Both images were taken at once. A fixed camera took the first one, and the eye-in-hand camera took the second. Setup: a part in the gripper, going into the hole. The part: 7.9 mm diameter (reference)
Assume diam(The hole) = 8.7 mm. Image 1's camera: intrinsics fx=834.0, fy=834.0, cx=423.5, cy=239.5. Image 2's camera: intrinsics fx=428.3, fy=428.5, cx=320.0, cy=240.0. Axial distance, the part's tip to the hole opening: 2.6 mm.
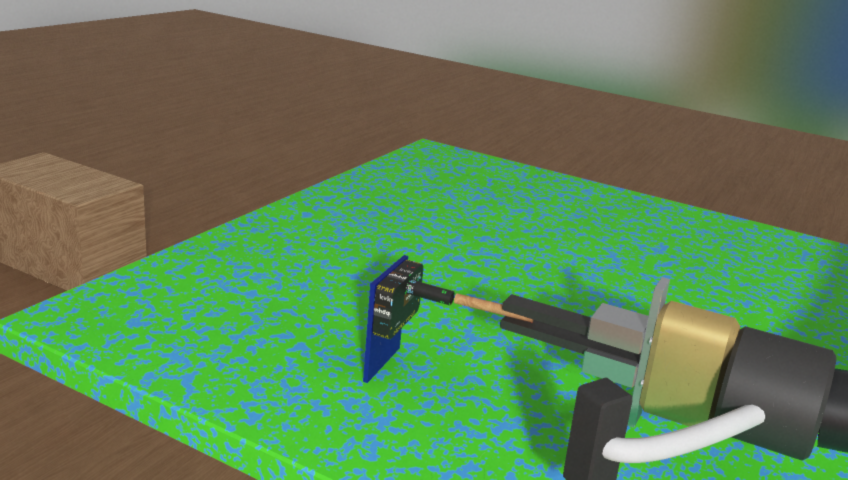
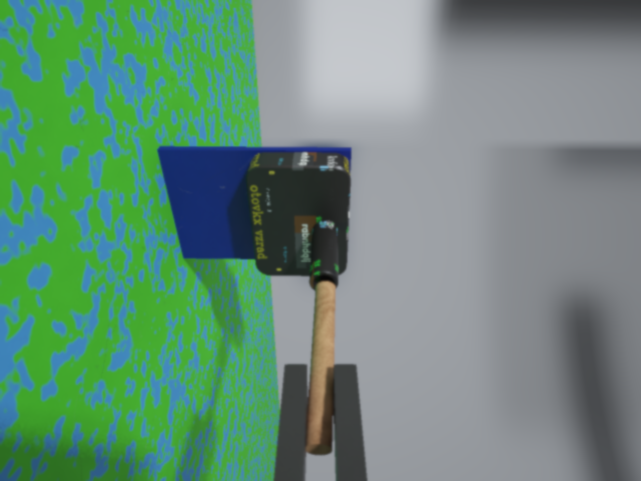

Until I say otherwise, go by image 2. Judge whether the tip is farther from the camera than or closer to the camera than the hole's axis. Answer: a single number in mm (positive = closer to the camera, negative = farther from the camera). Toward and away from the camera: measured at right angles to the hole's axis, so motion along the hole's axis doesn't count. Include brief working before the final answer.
Image 2: tip at (325, 288), hole at (323, 283)
Image 1: tip at (455, 298), hole at (452, 298)
Let g be the gap along the axis, d the offset away from image 2's camera, and s the offset to the right in image 2
s ≈ 0.7 mm
In image 2 it looks 2.0 mm out along the axis: 0.67 g + 0.75 d = 2.0
In image 1 it looks 2.5 mm out along the axis: 0.96 g + 0.24 d - 0.13 s = 2.5
Solving: g = 2.6 mm, d = 0.3 mm
So: -0.3
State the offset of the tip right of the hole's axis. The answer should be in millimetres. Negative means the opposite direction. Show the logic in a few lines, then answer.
Tip at (325, 288), hole at (323, 283)
Gap along the axis ≈ 2.6 mm
Pushed straight in, it lands at (325, 283)
Its miss has a component of 1.8 px right
Scale that way ≈ 2.53 px/mm
Offset = 1.8 / 2.53 = 0.7 mm
So: 0.7
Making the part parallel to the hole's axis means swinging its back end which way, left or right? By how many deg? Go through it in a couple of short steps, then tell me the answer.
Tip at (325, 288)
50 mm back along its center line: (320, 411)
If it were straight, that would be at (323, 402)
The difference has a component of 3.5 px left
At about 3.33 px/mm, that's 3.5 / 3.33 = 1.1 mm
Its back end leans asin(1.1 / 50) = 1° that way, so its tip points right
So: Right, 1°
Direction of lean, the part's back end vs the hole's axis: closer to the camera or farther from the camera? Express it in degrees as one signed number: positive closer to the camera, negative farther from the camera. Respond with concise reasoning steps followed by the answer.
Tip at (325, 288)
50 mm back along its center line: (320, 411)
If it were straight, that would be at (323, 402)
The difference has a component of 9.8 px farther from the camera
At about 1.93 px/mm, that's 9.8 / 1.93 = 5.1 mm
Its back end leans asin(5.1 / 50) = 6° that way, so its tip points closer to the camera
So: -6
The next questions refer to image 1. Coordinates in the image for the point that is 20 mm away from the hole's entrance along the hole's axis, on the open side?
(476, 305)
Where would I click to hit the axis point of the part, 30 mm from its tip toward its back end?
(493, 307)
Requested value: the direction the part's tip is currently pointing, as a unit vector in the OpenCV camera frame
[-0.95, -0.22, 0.23]
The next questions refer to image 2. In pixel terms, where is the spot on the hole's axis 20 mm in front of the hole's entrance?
(323, 320)
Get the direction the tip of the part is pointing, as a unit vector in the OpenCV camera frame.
[0.04, -0.67, 0.74]
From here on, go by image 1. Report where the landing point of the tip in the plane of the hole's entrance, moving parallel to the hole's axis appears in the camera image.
(452, 297)
